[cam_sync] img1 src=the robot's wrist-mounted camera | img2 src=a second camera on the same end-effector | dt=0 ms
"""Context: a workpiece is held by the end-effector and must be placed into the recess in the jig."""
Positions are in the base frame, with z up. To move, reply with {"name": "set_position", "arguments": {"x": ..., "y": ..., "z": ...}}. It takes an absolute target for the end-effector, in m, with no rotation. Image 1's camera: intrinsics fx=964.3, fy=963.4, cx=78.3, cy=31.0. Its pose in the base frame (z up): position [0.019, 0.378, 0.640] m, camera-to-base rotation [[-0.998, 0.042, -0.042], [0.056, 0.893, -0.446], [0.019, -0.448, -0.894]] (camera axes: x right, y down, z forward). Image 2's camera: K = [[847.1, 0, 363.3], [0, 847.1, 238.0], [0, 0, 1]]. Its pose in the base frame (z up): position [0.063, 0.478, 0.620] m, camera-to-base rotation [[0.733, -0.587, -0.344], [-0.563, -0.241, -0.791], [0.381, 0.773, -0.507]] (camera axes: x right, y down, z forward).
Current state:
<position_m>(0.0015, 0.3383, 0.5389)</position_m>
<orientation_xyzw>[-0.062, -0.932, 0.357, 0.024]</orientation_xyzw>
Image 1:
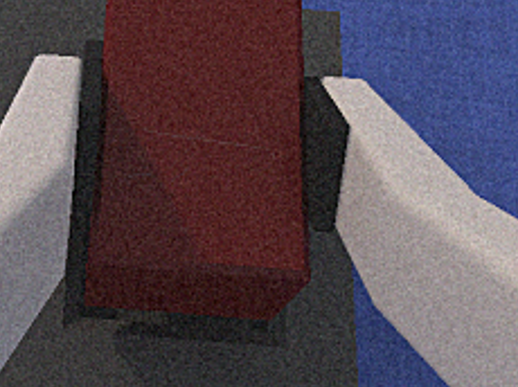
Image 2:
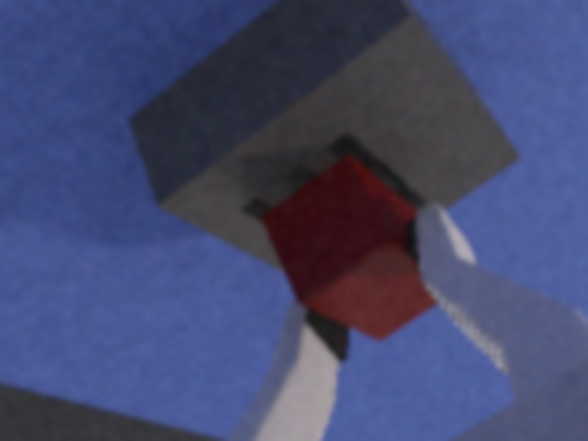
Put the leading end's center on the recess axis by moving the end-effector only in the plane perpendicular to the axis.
{"name": "set_position", "arguments": {"x": 0.0015, "y": 0.3383, "z": 0.5389}}

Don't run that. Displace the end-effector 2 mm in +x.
{"name": "set_position", "arguments": {"x": 0.0035, "y": 0.3383, "z": 0.5389}}
